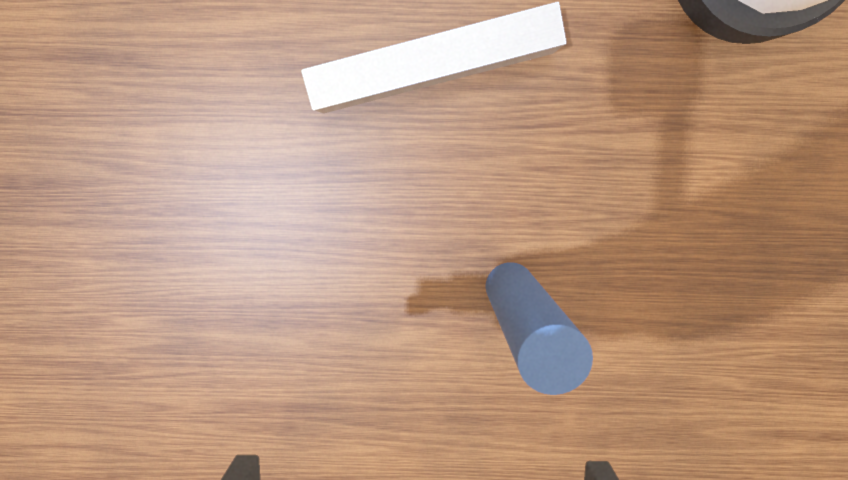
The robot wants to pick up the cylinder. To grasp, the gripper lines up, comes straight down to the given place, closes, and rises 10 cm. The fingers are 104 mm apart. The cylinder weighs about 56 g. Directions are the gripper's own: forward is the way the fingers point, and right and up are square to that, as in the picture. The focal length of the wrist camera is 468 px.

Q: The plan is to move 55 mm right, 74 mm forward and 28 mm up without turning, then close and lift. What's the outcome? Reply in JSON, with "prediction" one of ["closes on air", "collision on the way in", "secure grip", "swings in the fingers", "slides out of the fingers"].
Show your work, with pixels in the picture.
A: Open fingertips: (431, 311) and (654, 314)
Their height above the table: 56 mm
Way in: clear.
The fingers overlap it by 43 mm from their tips.
Width at the pads: 29 mm
Once gripped, the pads press on it head-on.
Weight: about 56 g
Center of mass: (527, 315), 4 mm horizontally from the middle of where it's gripped
The pads can hold that.
Answer: {"prediction": "secure grip"}

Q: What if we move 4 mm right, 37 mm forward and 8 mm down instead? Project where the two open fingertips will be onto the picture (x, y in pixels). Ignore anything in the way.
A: (303, 425) and (561, 430)

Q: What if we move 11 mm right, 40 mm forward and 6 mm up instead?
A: (321, 391) and (578, 395)

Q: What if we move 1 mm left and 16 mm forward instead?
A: (272, 438) and (564, 443)

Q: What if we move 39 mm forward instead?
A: (294, 404) and (552, 409)

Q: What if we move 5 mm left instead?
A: (243, 470) and (566, 475)

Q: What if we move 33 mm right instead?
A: (362, 471) and (686, 477)

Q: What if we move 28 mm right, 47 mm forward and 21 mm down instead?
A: (367, 441) and (610, 446)
